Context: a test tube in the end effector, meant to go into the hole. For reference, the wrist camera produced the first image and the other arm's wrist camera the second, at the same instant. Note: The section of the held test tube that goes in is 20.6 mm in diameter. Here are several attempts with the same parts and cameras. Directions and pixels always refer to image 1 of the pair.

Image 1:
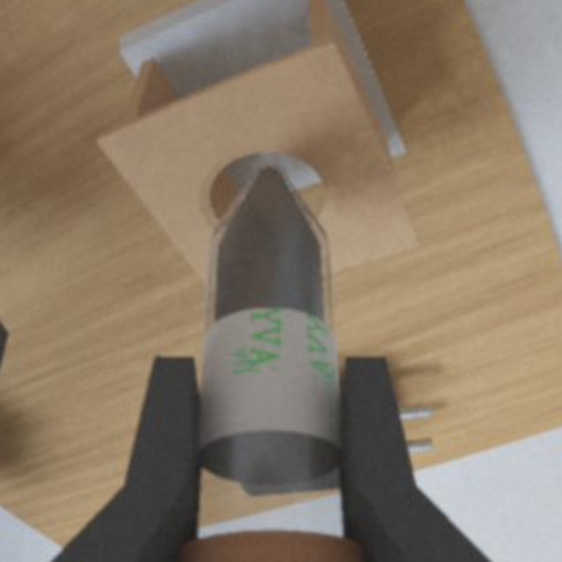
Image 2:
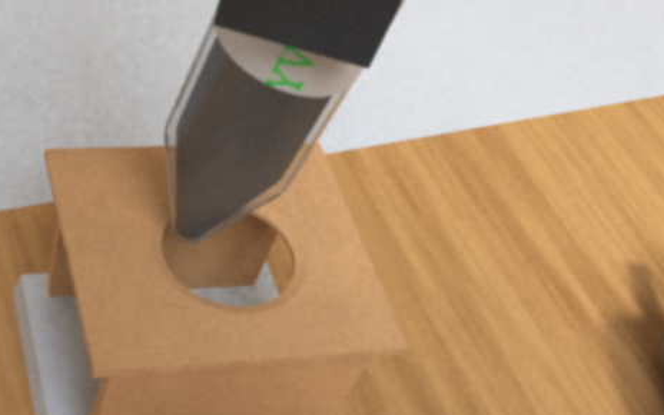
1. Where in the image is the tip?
(269, 172)
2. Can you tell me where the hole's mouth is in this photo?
(267, 201)
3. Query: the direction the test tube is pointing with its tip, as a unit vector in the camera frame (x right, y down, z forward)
[-0.02, -0.85, 0.52]

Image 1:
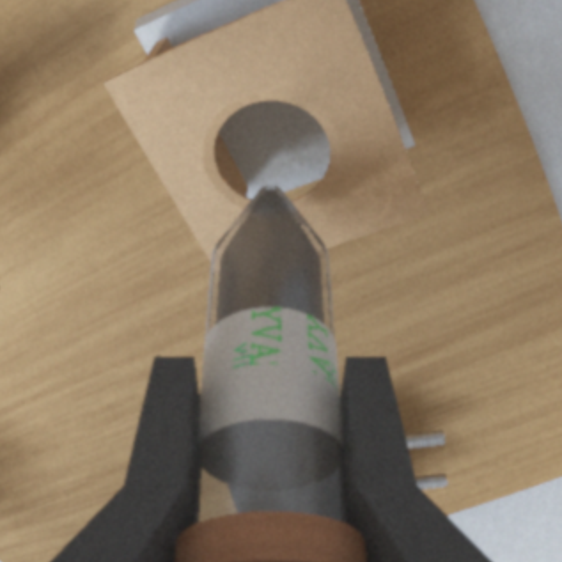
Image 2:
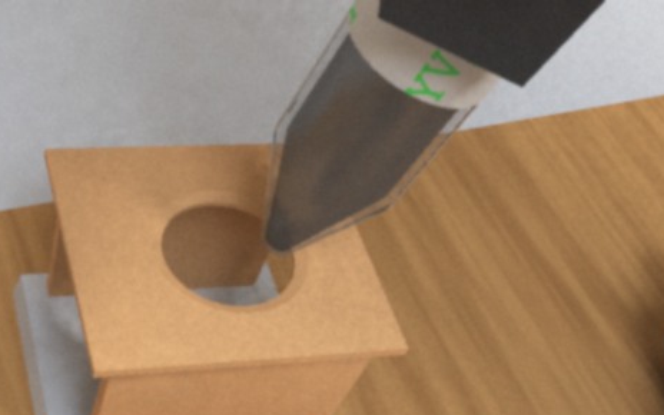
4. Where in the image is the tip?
(270, 195)
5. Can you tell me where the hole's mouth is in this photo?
(271, 156)
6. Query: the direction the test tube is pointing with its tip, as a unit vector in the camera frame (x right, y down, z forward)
[-0.02, -0.78, 0.62]
